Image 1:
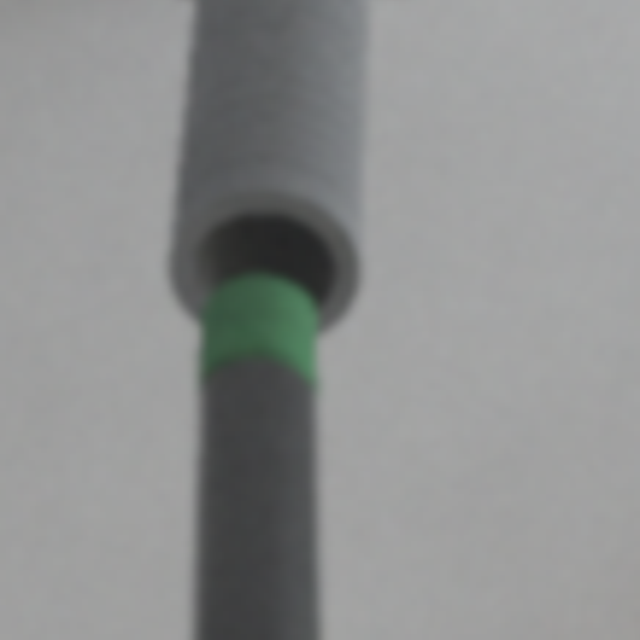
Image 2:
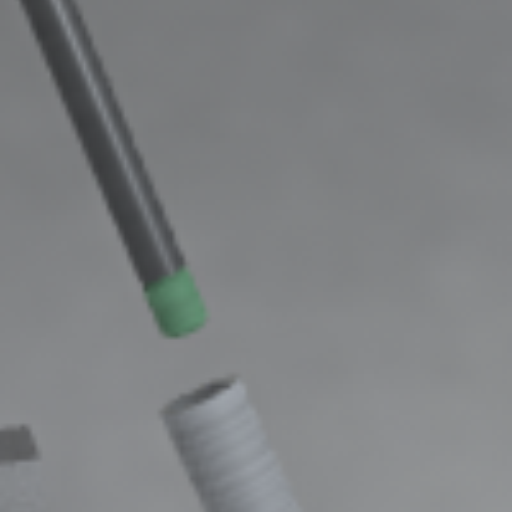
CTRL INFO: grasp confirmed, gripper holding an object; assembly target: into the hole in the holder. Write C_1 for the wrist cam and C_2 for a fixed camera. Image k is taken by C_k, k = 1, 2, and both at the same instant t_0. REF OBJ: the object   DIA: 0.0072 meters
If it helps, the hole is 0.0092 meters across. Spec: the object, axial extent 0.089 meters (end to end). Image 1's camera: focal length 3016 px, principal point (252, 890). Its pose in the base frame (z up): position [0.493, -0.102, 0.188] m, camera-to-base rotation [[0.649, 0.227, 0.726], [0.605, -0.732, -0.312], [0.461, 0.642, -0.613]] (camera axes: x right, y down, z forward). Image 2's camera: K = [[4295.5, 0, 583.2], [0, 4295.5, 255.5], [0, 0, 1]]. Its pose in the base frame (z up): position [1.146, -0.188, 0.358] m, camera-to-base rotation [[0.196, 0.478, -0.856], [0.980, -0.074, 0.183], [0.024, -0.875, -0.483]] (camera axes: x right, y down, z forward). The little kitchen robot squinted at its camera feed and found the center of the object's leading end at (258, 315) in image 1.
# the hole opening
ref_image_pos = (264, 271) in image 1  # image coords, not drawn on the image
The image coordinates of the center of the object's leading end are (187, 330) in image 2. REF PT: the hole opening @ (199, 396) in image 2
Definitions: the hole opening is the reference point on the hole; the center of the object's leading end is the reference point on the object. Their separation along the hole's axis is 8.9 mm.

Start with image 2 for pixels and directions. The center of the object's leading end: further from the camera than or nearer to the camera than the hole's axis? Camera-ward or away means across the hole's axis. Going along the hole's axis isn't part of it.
Further
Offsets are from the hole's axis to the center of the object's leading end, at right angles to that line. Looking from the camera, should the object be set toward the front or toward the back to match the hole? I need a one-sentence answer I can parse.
It should be set toward the front.
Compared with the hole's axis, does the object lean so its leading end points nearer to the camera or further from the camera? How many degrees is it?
1.3° further
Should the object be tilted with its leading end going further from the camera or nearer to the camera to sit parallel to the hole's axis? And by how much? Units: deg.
1.3° nearer
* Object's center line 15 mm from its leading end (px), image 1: (257, 472)
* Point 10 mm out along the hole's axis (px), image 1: (258, 369)
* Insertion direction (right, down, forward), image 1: [0.04, -0.74, 0.67]
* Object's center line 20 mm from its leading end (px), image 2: (132, 202)
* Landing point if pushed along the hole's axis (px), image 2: (213, 386)
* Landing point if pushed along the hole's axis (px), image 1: (263, 229)
